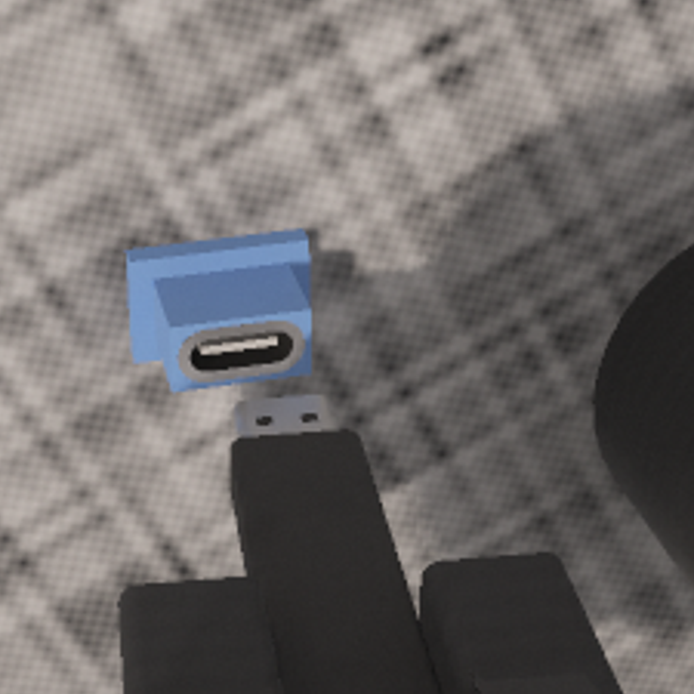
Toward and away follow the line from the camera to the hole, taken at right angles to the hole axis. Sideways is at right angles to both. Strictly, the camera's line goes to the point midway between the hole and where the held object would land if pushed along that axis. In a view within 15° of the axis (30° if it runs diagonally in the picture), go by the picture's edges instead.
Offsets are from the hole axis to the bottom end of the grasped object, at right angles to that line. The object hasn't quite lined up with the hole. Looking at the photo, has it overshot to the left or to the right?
It has overshot to the right.
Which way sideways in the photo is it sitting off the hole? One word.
right
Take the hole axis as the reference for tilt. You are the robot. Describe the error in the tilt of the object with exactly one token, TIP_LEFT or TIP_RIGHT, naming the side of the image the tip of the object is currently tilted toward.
TIP_RIGHT
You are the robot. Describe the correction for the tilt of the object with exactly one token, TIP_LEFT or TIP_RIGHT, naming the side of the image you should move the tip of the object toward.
TIP_LEFT
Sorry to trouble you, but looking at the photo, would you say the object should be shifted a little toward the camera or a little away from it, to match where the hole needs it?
toward
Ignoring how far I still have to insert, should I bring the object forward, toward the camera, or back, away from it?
I should bring it forward.
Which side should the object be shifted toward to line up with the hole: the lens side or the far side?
the lens side
